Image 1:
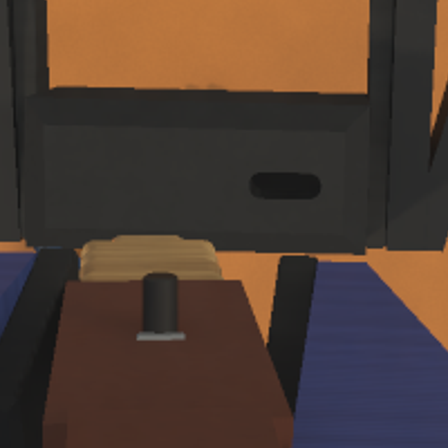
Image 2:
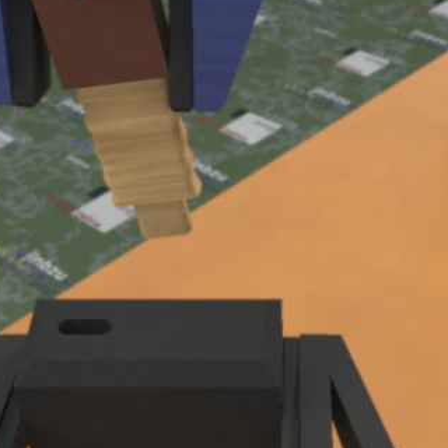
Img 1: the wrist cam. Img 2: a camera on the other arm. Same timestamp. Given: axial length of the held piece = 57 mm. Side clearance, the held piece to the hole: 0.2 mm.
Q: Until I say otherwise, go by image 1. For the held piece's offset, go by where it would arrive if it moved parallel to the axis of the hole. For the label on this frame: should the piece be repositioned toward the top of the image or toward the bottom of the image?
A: Top
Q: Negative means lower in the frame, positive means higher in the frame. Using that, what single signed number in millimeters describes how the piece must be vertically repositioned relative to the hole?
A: +2.8 mm
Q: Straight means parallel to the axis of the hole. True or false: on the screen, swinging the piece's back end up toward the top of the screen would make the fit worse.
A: False
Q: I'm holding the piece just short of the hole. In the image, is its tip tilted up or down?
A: Up
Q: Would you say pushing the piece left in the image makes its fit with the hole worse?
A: Yes
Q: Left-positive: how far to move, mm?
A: -9.4 mm
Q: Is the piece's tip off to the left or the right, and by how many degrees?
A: The left, 8.5°
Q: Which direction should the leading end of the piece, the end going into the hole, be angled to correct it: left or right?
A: right
